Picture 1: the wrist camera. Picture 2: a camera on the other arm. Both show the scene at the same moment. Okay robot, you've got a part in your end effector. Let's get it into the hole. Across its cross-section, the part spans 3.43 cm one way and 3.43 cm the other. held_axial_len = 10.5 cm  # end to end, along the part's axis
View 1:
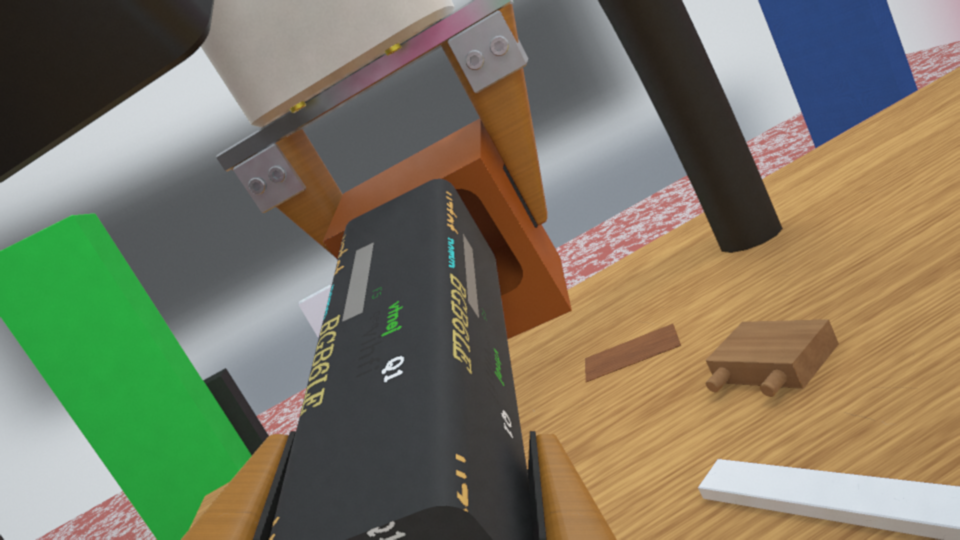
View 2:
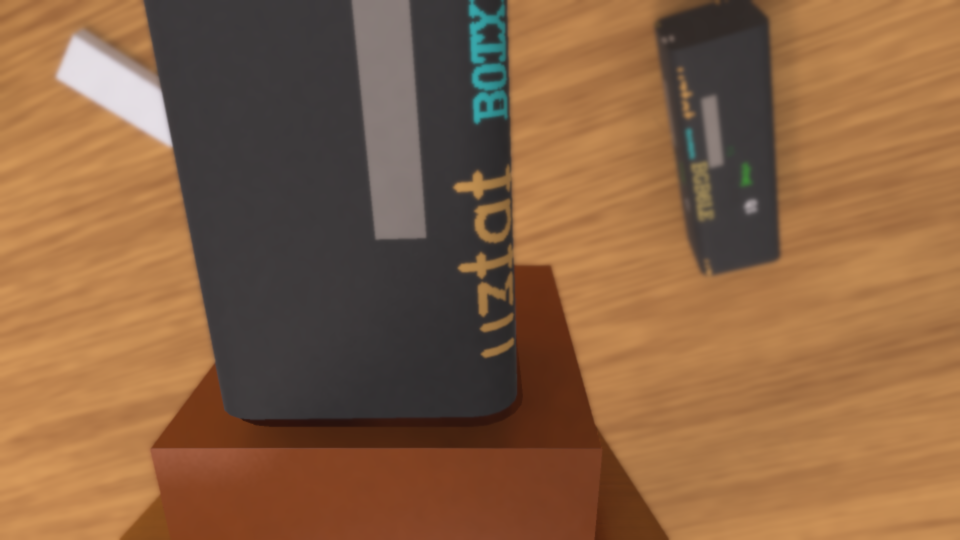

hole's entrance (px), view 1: (444, 261)

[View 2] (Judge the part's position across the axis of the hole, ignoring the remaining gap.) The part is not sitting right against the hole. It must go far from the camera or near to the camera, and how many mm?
Far from the camera, by 10 mm.

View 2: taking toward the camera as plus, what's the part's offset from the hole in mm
+10 mm
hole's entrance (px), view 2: (390, 350)

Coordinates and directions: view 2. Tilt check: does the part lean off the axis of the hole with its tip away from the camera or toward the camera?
toward

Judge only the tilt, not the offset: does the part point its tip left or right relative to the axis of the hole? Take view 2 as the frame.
right

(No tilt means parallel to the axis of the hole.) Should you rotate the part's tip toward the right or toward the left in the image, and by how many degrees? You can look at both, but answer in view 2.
Toward the left, 2°

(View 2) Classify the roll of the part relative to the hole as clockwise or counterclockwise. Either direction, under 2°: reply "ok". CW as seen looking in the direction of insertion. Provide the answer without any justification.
clockwise

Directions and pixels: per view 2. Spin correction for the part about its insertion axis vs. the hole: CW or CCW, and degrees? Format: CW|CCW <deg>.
CCW 2
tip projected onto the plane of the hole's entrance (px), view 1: (423, 237)
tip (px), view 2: (388, 348)
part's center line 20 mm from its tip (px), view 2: (374, 203)
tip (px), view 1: (421, 247)
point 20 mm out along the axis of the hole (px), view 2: (383, 226)
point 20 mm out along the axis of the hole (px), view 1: (441, 297)
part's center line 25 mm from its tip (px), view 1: (420, 296)
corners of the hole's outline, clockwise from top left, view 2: (297, 297), (512, 297), (526, 427), (215, 427)
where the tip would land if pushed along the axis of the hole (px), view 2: (391, 386)

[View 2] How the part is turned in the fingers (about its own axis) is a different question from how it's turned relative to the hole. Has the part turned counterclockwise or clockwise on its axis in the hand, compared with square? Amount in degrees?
counterclockwise, 27°

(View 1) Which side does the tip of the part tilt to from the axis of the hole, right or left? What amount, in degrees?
left, 3°

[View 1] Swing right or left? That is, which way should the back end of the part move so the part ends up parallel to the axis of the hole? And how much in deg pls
left, 3°

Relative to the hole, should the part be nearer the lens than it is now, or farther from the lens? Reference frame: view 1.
Farther
